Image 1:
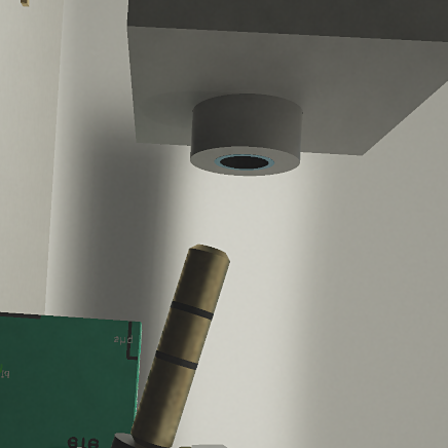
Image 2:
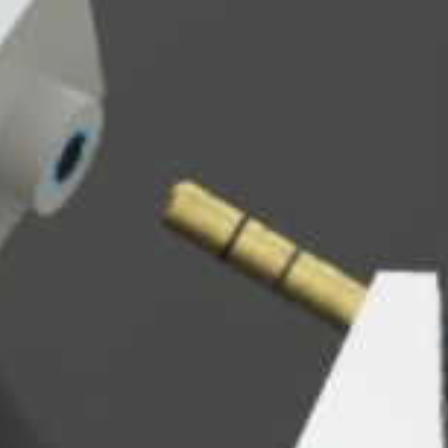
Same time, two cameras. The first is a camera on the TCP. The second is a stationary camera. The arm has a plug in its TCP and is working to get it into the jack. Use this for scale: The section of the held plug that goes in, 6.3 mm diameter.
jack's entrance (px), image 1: [244, 162]
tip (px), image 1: [211, 249]
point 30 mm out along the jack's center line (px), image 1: [232, 371]
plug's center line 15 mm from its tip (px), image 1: [180, 346]
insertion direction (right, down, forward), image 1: [0.07, -0.99, 0.07]
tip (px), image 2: [168, 199]
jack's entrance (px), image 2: [69, 158]
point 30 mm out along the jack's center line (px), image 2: [279, 263]
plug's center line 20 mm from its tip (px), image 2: [307, 282]
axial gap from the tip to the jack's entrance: 12.5 mm
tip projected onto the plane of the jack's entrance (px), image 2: [82, 157]
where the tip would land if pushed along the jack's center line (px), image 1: [216, 165]
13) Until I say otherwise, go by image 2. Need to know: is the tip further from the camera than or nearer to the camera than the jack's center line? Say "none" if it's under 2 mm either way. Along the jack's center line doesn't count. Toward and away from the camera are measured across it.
further
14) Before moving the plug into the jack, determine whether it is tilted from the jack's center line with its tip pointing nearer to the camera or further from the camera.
nearer
